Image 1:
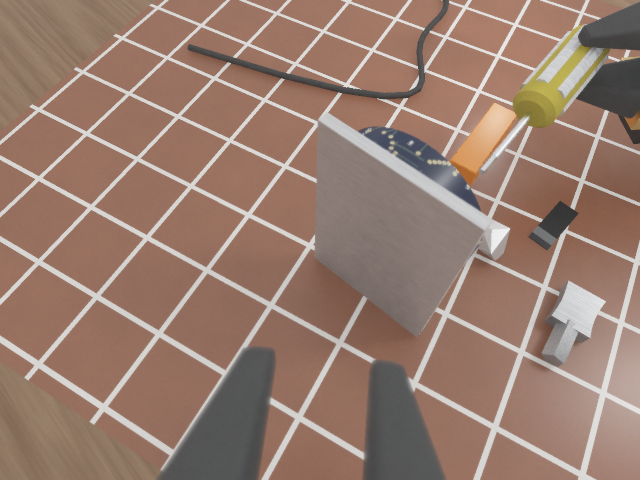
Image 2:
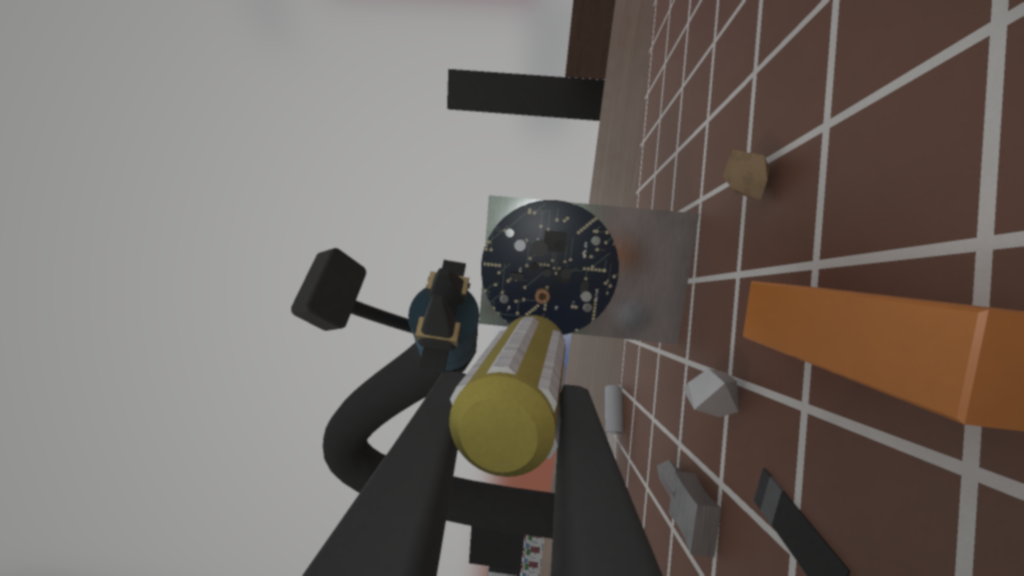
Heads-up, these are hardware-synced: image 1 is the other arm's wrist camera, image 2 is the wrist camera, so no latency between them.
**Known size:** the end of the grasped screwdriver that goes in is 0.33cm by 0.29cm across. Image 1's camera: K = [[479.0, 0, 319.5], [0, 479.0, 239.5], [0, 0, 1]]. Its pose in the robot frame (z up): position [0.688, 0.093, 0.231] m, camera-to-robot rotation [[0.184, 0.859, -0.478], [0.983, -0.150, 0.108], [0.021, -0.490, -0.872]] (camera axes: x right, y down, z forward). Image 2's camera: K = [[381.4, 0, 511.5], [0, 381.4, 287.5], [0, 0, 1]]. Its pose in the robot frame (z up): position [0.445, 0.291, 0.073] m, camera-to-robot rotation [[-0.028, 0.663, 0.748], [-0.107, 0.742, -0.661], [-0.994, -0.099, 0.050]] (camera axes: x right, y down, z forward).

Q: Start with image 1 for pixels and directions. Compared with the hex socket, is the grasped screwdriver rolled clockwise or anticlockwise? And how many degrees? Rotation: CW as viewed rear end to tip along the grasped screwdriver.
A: Hard to tell from this view: probably between 5° clockwise and 30° anticlockwise. I'd look again from closer, or from another side.
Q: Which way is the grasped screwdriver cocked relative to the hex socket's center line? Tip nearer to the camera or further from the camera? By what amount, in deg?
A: 6° further
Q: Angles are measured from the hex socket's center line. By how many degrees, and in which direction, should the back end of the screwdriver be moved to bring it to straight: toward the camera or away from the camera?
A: 6°, away from the camera
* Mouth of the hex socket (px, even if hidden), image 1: (441, 204)
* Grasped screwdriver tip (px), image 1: (481, 172)
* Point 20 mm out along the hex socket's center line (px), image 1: (467, 174)
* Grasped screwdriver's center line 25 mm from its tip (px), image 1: (512, 135)
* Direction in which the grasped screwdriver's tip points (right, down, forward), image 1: [-0.65, 0.70, -0.29]
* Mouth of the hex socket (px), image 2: (542, 296)
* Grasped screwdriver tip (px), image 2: (545, 316)
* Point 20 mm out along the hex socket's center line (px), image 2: (542, 305)
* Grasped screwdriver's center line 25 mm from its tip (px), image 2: (539, 331)
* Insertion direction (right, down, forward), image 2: [0.07, -0.17, 0.98]
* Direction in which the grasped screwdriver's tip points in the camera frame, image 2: [0.17, -0.15, 0.97]
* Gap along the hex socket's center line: 26 mm
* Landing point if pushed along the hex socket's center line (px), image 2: (544, 304)
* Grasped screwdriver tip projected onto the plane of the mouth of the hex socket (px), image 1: (447, 210)
